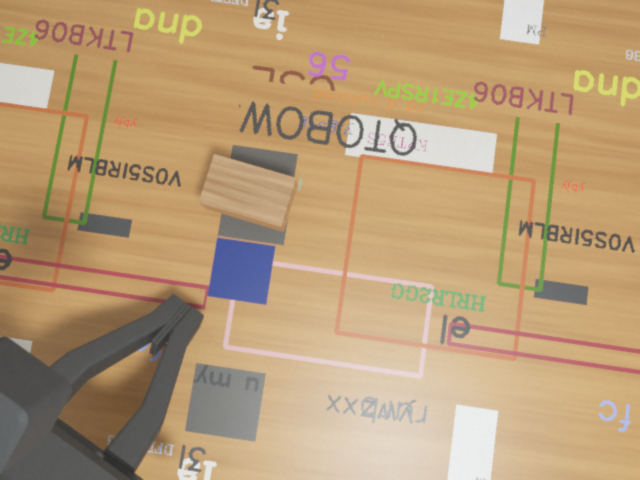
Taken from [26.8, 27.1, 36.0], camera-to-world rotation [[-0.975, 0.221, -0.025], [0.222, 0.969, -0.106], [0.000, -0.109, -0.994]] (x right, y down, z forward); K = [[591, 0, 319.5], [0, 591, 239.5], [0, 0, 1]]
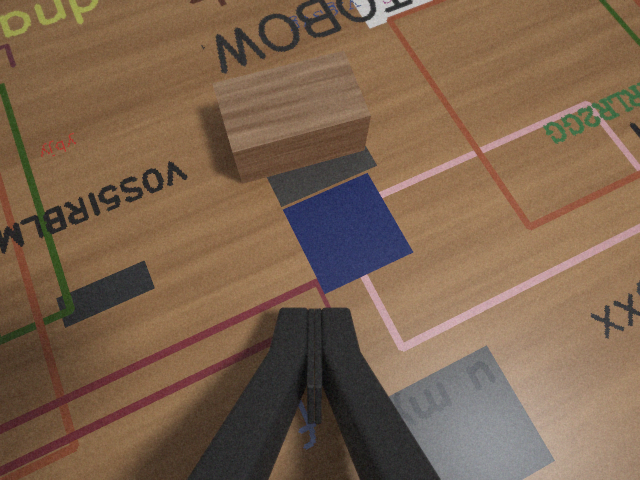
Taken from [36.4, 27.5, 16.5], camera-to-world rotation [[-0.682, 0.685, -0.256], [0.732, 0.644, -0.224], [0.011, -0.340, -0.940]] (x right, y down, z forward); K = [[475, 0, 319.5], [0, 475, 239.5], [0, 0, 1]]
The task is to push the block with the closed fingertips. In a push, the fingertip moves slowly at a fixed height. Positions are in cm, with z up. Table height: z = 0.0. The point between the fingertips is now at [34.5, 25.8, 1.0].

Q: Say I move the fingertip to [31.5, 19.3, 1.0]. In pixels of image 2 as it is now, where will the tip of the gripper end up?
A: [243, 148]

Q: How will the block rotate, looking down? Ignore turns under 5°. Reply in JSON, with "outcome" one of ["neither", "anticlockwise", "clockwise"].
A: {"outcome": "clockwise"}

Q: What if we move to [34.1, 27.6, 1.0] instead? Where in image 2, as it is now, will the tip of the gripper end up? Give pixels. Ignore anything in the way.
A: [366, 356]
